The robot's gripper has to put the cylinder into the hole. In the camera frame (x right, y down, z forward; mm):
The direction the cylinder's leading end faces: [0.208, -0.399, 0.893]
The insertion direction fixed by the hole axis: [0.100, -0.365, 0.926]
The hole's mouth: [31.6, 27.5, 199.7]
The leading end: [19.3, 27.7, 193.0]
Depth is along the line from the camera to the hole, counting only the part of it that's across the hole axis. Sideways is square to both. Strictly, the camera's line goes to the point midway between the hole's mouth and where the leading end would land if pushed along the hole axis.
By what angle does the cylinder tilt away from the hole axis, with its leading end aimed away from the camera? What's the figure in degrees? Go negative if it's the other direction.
-2
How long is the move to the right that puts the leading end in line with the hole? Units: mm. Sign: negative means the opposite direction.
11.4
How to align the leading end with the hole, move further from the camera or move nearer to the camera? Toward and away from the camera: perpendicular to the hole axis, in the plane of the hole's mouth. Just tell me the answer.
further
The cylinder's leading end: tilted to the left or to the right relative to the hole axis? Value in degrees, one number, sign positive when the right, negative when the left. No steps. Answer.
6
